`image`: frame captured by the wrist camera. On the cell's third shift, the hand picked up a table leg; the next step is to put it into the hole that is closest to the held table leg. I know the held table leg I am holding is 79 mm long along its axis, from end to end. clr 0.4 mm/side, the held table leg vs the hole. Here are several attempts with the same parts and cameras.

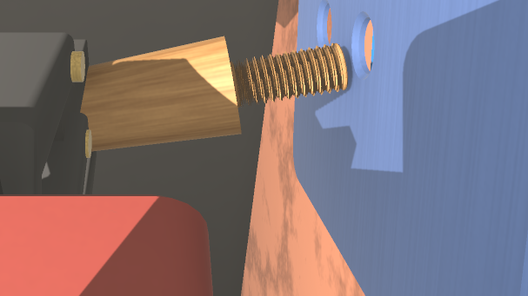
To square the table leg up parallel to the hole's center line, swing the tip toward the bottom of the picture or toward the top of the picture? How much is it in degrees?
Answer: 10° down

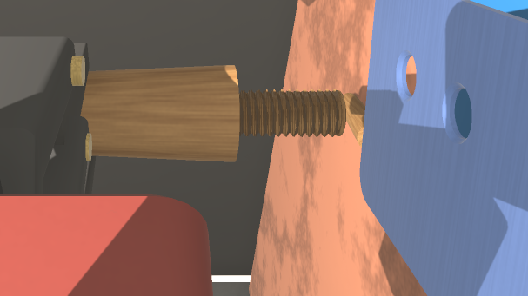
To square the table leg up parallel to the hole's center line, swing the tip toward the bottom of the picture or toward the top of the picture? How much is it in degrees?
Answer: 0°

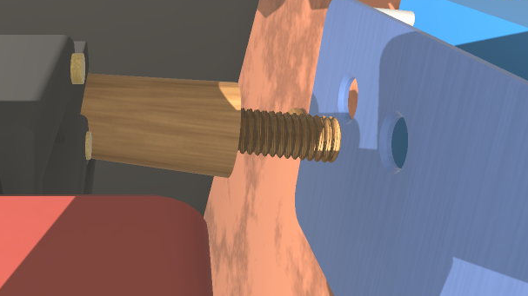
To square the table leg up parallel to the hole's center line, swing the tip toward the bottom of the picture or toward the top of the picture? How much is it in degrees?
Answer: 1° up
